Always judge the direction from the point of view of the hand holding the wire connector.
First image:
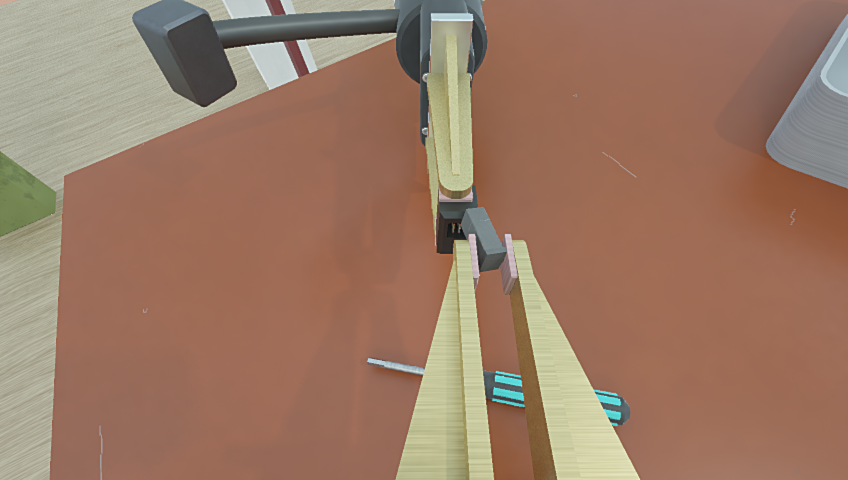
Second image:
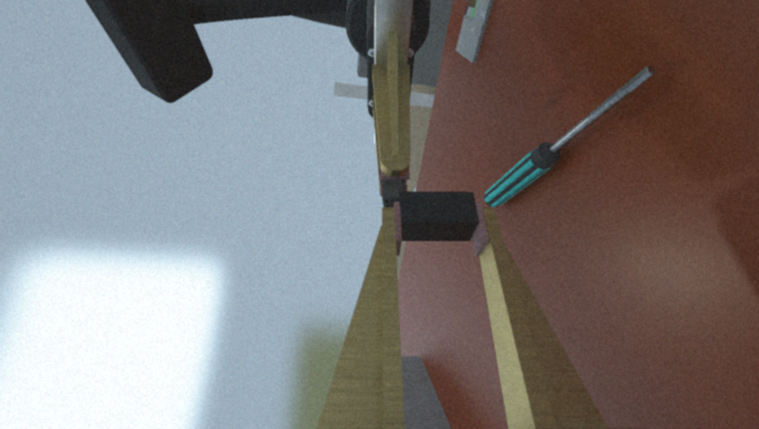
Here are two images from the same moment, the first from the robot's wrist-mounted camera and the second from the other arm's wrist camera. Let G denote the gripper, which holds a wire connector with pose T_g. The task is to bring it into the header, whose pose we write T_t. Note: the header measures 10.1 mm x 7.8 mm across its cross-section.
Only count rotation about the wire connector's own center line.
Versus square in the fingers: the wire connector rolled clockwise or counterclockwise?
clockwise
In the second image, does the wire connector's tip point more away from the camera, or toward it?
toward
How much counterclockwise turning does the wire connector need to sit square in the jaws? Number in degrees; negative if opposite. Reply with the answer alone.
8.2
